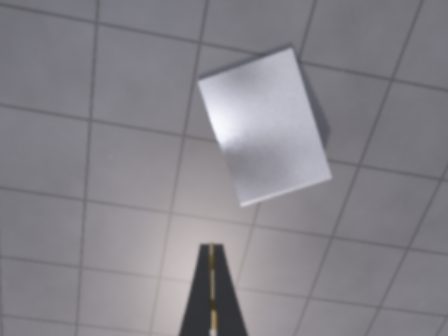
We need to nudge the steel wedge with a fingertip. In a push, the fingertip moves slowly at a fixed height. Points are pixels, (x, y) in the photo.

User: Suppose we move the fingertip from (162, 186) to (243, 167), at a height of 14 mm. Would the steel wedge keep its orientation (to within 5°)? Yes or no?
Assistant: No
